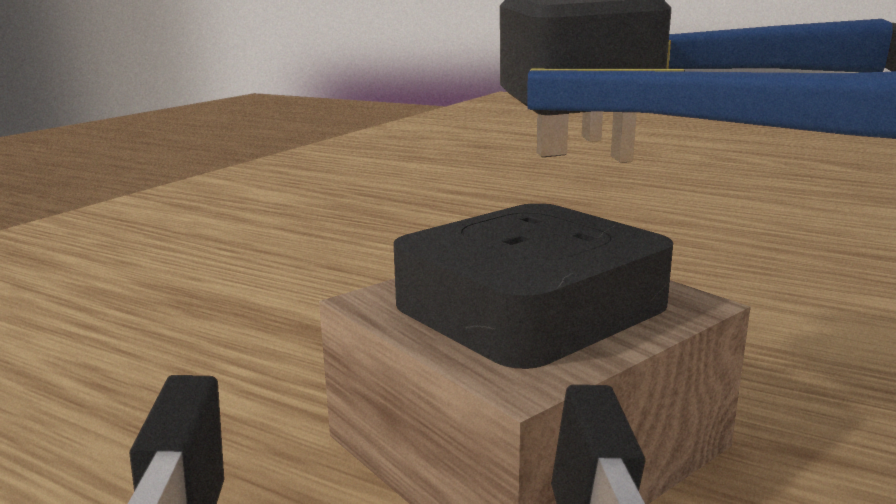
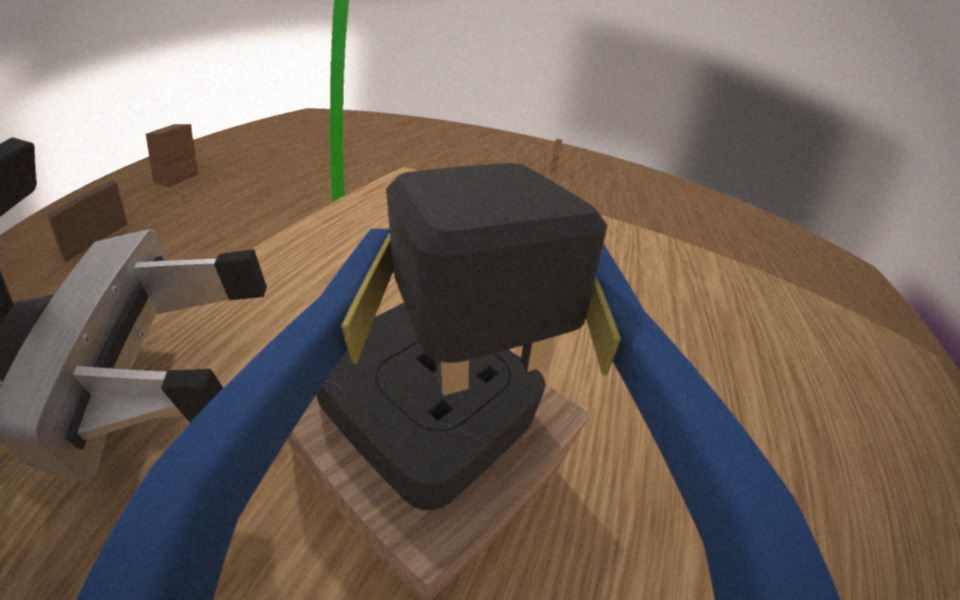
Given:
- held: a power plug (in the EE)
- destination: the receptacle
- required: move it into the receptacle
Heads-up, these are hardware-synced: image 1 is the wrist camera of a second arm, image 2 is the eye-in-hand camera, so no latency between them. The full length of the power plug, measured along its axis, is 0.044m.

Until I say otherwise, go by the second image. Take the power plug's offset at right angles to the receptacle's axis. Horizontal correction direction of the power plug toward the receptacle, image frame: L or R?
L
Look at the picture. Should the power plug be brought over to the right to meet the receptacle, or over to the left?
left
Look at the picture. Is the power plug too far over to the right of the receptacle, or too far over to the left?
right
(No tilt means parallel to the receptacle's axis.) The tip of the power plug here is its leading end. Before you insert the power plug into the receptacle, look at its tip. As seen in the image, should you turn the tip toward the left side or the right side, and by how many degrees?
The left side, 5 degrees
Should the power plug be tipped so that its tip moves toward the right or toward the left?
Its tip should move toward the left.
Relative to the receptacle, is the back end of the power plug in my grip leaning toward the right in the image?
No
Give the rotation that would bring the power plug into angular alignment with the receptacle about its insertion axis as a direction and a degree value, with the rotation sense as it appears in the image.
anticlockwise 27 deg
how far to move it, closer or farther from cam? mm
farther, 11 mm
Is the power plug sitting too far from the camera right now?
No
